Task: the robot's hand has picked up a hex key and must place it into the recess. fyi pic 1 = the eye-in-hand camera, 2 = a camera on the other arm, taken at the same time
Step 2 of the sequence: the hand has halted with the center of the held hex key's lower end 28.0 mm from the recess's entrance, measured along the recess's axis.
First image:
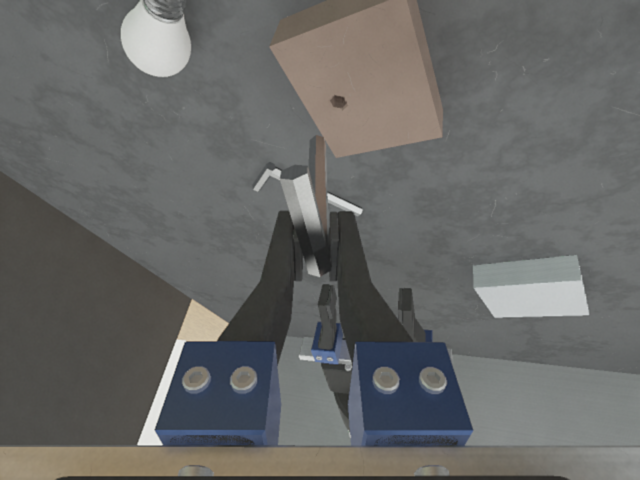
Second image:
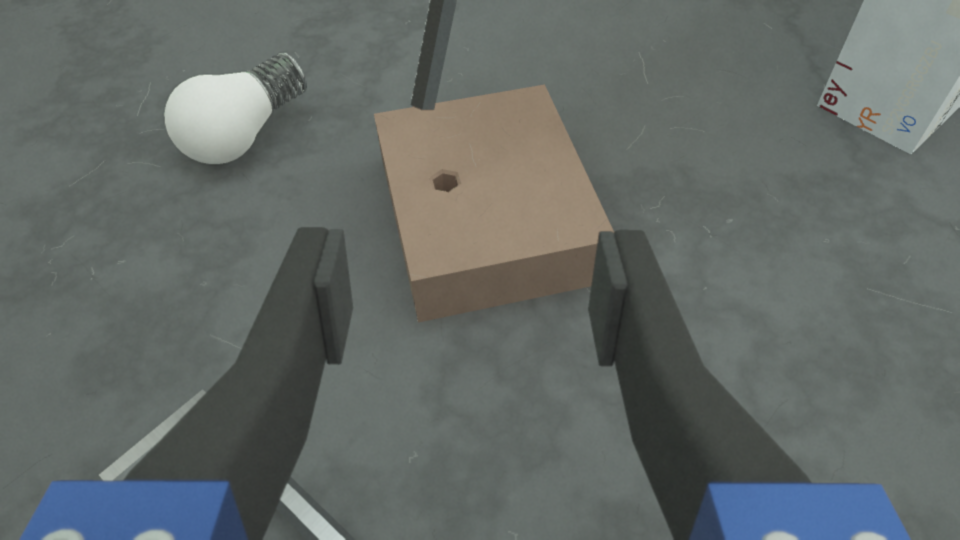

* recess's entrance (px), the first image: [337, 103]
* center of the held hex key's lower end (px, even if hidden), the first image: [317, 142]
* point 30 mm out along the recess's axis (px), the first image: [327, 147]
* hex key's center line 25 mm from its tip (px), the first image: [317, 167]
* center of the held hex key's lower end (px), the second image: [422, 106]
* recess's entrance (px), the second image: [445, 180]
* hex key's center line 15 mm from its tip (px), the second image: [432, 54]
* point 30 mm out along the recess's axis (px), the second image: [438, 104]
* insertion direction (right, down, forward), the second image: [0.02, 0.61, 0.79]
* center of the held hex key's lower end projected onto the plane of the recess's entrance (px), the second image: [430, 177]
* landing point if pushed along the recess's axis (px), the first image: [328, 101]
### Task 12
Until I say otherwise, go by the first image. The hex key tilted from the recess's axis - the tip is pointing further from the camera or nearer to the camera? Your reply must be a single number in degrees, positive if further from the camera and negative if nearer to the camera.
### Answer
24
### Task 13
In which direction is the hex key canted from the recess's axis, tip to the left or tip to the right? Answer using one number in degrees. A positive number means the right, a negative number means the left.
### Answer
-6
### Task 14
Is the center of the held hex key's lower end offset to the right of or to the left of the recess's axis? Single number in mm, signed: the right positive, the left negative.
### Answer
-5
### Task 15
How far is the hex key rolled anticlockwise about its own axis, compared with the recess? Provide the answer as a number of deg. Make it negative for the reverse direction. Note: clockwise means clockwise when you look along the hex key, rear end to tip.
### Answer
-13
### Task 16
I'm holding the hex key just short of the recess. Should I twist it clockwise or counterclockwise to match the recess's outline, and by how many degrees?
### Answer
Counterclockwise, 13 degrees.
